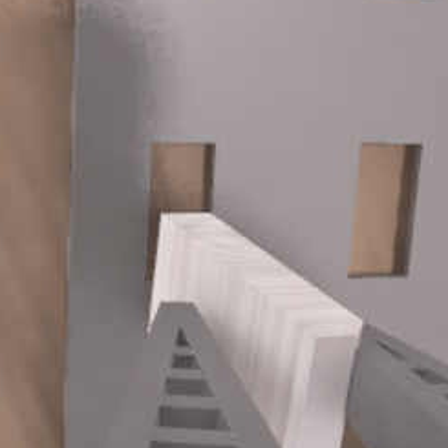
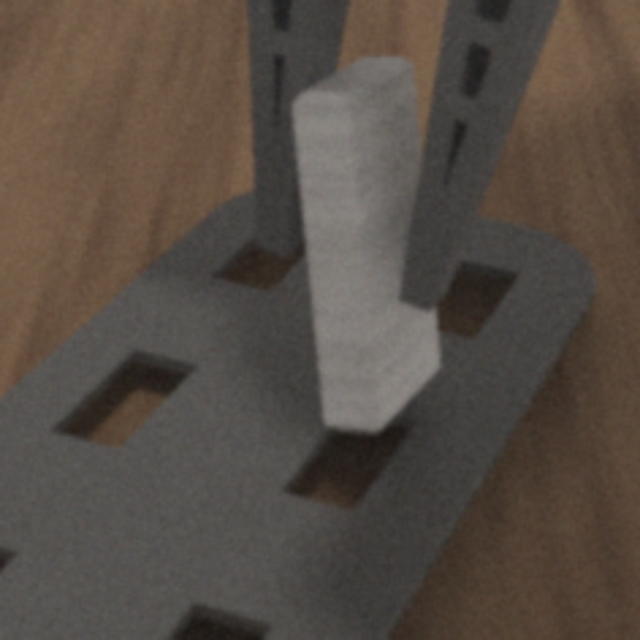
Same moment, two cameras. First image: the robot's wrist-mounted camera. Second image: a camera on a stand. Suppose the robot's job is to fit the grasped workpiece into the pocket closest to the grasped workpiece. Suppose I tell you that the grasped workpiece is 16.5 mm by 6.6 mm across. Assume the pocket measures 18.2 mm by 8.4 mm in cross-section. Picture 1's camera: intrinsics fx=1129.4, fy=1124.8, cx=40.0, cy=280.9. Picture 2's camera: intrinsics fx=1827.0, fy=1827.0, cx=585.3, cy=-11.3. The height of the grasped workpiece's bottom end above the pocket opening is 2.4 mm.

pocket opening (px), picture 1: (180, 212)
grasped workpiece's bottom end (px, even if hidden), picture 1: (175, 271)
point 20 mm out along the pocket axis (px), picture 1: (219, 250)
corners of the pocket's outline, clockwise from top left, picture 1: (151, 142), (216, 142), (208, 279), (145, 280)
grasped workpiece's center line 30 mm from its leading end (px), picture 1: (285, 367)
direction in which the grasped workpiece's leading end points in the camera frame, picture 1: [-0.28, -0.35, 0.90]
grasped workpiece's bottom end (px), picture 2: (385, 403)
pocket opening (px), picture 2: (351, 454)
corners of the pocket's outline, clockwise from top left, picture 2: (349, 403), (417, 420), (353, 511), (280, 491)
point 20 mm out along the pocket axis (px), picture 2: (360, 294)
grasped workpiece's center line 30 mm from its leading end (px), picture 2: (361, 148)
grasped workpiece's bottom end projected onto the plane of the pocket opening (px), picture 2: (384, 421)
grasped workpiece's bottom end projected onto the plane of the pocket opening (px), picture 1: (171, 267)

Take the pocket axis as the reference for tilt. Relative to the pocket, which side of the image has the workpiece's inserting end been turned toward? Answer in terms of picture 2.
Right

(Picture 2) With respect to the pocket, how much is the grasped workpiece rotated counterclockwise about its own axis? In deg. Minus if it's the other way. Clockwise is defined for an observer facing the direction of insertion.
-2

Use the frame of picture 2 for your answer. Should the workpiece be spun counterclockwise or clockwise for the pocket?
Counterclockwise

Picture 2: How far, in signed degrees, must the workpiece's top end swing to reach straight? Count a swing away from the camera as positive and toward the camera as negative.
-9°

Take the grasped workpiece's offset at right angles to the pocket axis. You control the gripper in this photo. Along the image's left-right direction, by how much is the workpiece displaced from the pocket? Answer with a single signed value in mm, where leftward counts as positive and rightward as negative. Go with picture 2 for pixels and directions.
-3 mm

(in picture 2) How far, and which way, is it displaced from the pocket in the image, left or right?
3 mm right

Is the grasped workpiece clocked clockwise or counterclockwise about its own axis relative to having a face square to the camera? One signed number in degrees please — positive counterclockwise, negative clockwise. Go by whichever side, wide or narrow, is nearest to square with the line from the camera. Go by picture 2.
-27

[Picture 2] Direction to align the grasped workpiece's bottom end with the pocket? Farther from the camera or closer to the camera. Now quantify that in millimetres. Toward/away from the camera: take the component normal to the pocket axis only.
closer, 7 mm

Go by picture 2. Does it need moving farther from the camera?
No.
